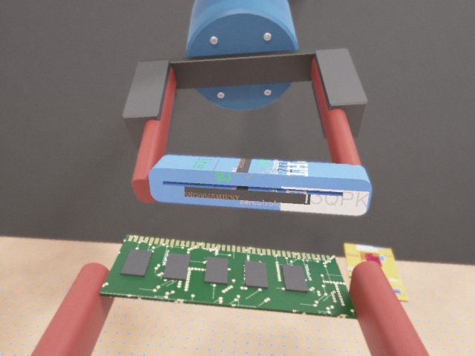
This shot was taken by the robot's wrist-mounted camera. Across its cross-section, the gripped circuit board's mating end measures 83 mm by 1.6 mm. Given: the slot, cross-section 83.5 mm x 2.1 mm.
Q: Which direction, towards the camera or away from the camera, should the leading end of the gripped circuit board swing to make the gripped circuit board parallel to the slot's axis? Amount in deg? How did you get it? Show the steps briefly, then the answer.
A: Leading end at [232, 247]
30 mm back along its center line: [231, 302]
If it were straight, that would be at [217, 301]
The difference has a component of 2.4 px towards the camera
At about 2.29 px/mm, that's 2.4 / 2.29 = 1.0 mm
Its tail end leans asin(1.0 / 30) = 2° that way, so its leading end points away from the camera
Answer: 2 degrees towards

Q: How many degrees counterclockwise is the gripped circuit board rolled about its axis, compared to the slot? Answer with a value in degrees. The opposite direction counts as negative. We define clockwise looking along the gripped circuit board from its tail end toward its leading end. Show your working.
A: Across its leading end, its midline runs from [131, 236] to [329, 256]
Matched to the slot, that would run from [132, 247] to [331, 246]
So it's rolled about 8° clockwise
Answer: -8

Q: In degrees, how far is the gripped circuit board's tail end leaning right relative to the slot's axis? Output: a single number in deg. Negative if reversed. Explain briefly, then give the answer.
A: Leading end at [232, 247]
30 mm back along its center line: [231, 302]
If it were straight, that would be at [217, 301]
The difference has a component of 13.7 px right
At about 3.08 px/mm, that's 13.7 / 3.08 = 4.4 mm
Its tail end leans asin(4.4 / 30) = 8° that way, so its leading end points left
Answer: 8

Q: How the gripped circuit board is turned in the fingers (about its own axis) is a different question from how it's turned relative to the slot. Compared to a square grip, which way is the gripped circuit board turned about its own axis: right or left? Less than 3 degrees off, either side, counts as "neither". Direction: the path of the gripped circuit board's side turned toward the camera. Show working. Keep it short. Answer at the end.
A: Across its leading end, its midline runs from [131, 236] to [329, 256]
Square in the fingers, that would run from [132, 247] to [331, 246]
So it's rolled about 8° right
Answer: right

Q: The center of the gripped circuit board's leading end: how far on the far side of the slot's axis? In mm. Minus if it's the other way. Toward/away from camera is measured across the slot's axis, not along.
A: 10.9

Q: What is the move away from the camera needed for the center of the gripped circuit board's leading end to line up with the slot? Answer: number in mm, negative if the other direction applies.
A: -10.9
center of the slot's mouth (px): [249, 188]
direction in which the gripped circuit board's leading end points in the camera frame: [0.00, -0.43, 0.90]
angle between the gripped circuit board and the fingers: 0 degrees
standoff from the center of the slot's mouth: 31.5 mm
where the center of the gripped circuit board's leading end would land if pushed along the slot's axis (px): [242, 207]
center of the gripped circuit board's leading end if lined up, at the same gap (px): [240, 225]
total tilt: 9 degrees
